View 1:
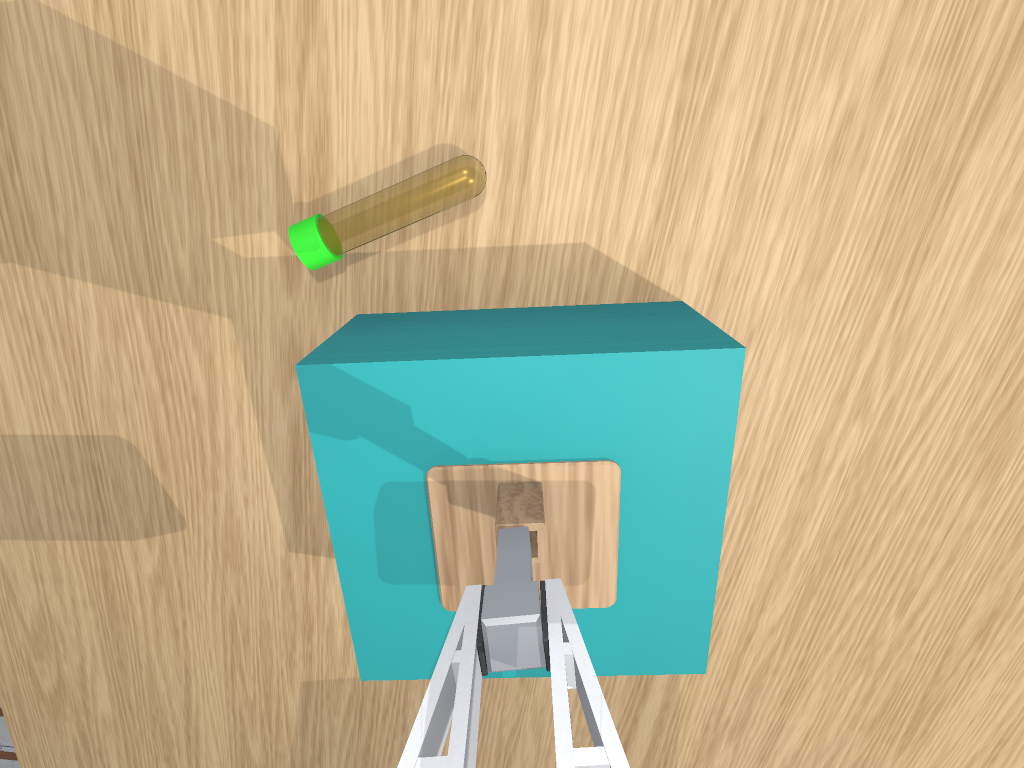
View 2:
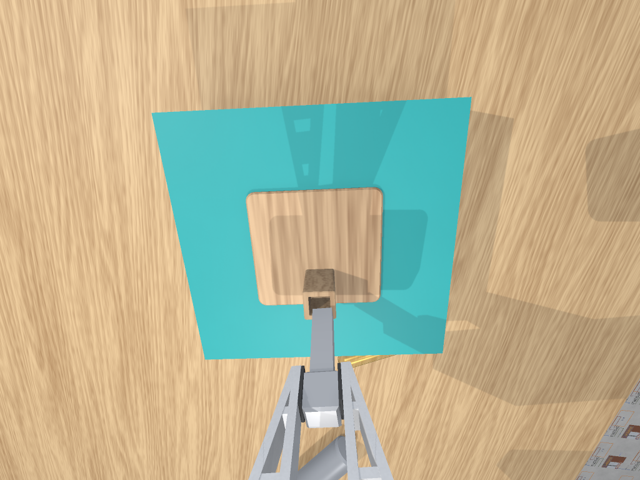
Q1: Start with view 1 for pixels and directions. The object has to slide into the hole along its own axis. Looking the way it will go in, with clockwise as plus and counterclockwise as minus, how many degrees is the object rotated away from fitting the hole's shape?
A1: -3.8°

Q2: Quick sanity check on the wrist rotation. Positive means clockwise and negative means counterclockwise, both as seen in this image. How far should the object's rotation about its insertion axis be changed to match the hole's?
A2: 3.8°

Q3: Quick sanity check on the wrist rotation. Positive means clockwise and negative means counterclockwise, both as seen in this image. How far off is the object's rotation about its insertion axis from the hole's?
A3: -3.8°

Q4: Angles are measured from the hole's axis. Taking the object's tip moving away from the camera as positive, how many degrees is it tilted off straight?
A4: 12.3°

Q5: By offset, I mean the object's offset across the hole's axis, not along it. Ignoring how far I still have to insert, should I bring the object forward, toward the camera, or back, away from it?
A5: I should bring it back.

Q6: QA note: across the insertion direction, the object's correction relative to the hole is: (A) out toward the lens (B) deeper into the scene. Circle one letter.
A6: B

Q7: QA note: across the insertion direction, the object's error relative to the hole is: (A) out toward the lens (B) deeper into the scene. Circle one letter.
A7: A

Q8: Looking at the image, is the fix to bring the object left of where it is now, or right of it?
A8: The fix is to bring it right.
